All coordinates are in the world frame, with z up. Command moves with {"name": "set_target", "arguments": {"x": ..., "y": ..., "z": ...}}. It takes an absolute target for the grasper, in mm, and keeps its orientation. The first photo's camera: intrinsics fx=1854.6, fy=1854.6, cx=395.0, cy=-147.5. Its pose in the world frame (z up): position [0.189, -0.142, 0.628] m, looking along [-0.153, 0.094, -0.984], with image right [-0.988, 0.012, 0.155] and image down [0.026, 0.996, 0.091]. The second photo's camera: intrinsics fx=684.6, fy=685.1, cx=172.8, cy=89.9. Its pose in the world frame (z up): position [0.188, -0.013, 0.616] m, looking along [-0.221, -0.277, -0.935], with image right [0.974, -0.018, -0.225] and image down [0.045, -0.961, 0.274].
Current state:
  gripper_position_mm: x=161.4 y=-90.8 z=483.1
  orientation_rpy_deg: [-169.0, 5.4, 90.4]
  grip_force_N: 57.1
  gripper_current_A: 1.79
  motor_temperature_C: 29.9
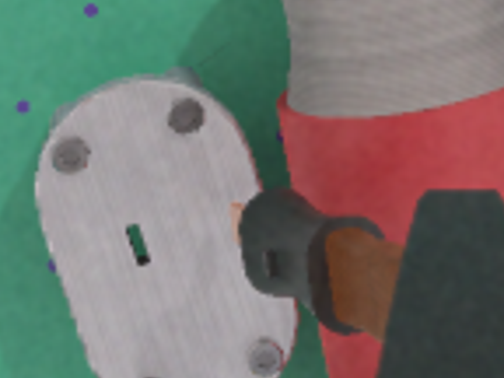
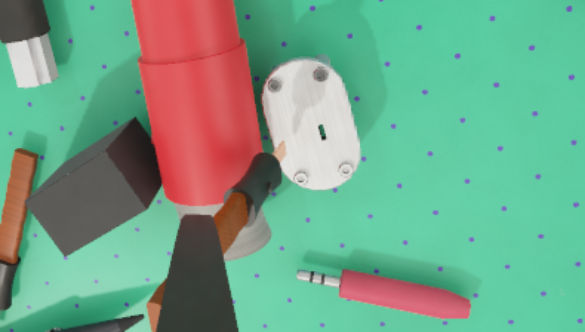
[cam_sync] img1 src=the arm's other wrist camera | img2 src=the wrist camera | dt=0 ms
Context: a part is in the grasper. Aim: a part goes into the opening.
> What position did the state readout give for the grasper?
x=161.4 y=-90.8 z=483.1
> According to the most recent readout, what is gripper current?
1.79 A
